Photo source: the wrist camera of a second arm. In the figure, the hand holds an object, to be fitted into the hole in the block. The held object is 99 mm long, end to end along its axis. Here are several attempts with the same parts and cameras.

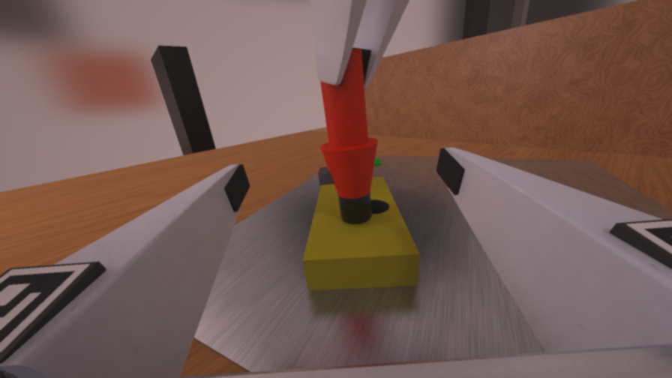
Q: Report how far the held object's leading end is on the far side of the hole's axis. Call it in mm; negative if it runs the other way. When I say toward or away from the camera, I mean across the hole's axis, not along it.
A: -18

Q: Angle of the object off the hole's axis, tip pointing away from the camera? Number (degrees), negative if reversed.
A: +0.7

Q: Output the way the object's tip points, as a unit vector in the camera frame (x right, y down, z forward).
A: [0.13, 0.92, 0.38]

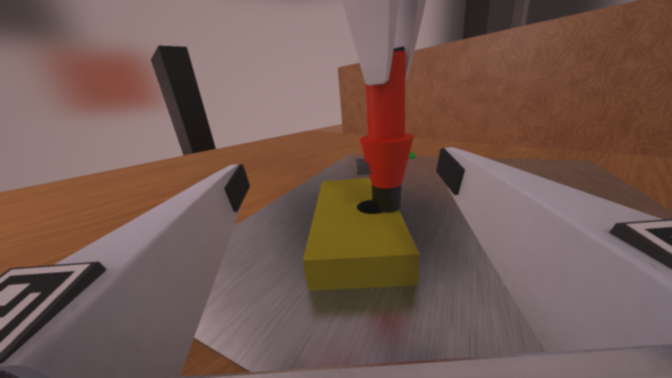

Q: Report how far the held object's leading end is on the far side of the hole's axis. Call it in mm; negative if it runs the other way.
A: -2

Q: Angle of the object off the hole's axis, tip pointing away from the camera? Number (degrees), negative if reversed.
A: 0.0

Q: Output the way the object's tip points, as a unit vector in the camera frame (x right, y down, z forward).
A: [0.09, 0.92, 0.37]

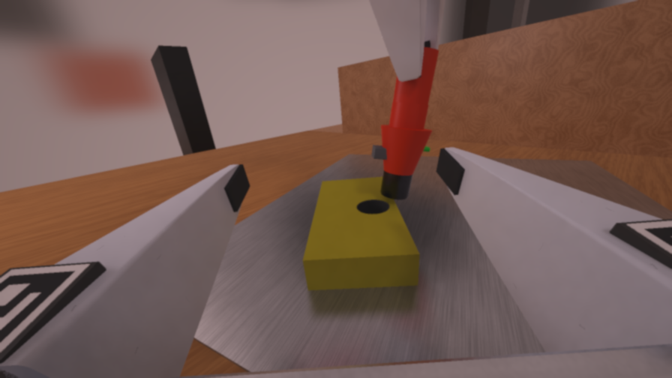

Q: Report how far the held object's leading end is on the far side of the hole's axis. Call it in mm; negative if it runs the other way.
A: +10

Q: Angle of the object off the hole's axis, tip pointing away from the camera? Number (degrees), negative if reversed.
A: -4.2

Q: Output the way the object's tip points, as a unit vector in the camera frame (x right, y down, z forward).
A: [-0.08, 0.94, 0.33]

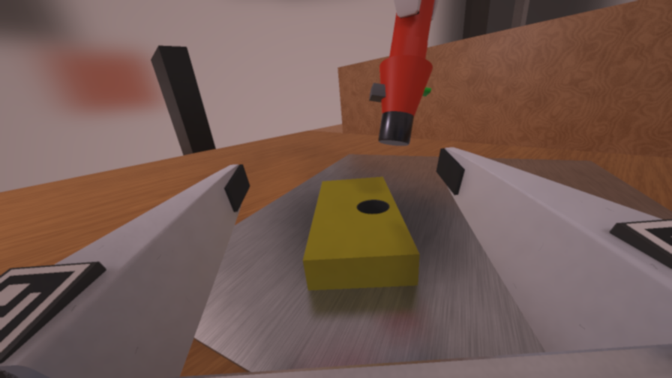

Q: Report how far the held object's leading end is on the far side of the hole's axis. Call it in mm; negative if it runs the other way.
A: +5

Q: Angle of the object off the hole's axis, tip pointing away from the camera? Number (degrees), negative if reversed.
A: -20.6

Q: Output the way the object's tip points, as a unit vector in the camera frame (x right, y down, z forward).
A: [-0.14, 0.99, 0.06]

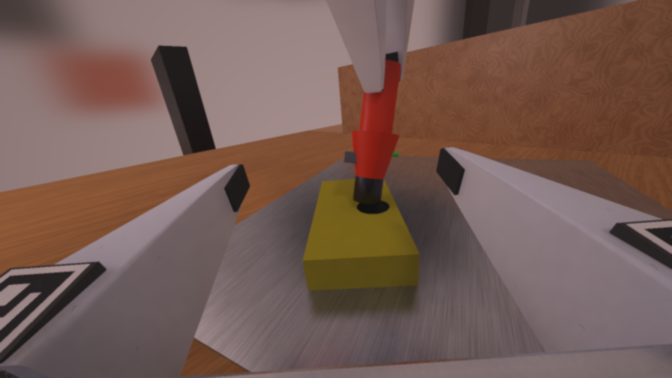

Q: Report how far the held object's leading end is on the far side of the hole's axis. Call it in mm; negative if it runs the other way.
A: +3

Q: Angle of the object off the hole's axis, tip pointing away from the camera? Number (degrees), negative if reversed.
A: -14.7

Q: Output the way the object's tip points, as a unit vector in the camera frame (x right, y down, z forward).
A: [-0.11, 0.98, 0.15]

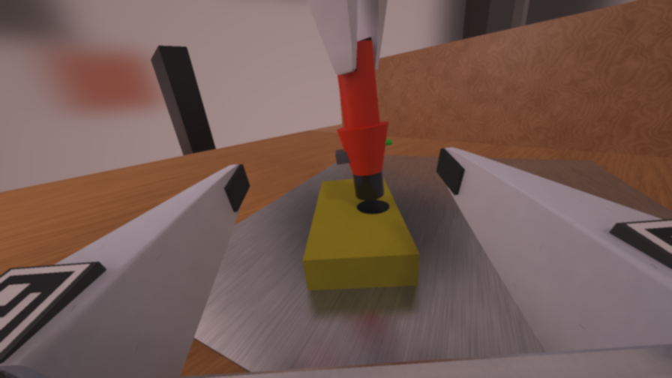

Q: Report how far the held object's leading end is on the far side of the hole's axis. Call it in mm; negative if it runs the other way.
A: +1

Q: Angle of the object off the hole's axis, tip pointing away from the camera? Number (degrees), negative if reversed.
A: -1.9

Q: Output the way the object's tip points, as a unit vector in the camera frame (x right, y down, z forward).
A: [0.15, 0.93, 0.33]

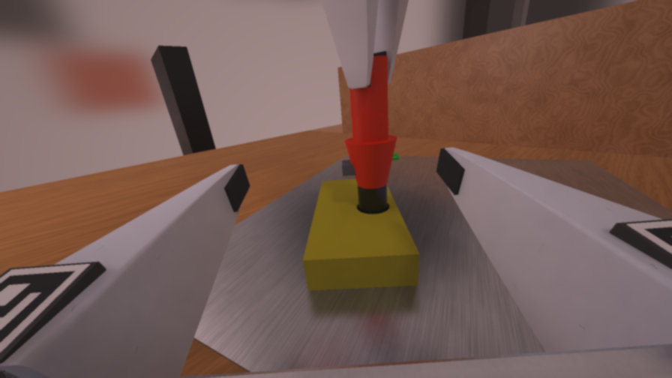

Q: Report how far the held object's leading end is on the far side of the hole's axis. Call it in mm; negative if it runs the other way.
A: 0

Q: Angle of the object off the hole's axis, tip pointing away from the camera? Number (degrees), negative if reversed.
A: 0.0

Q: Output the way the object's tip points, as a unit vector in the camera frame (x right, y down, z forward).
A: [0.09, 0.92, 0.37]

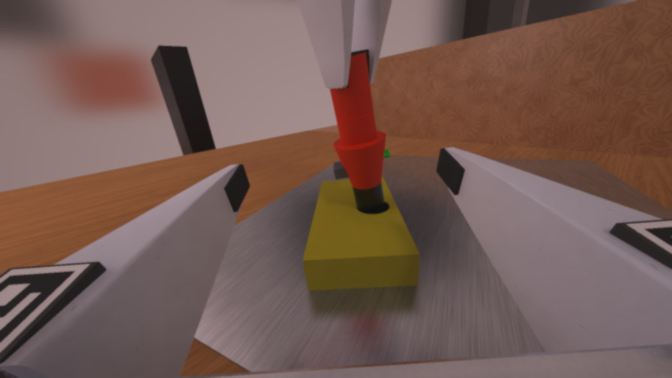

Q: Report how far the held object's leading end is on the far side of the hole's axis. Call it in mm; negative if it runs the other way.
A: +1

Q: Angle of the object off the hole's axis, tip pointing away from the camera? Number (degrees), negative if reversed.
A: +7.5

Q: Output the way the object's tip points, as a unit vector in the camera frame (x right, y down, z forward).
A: [0.21, 0.86, 0.47]
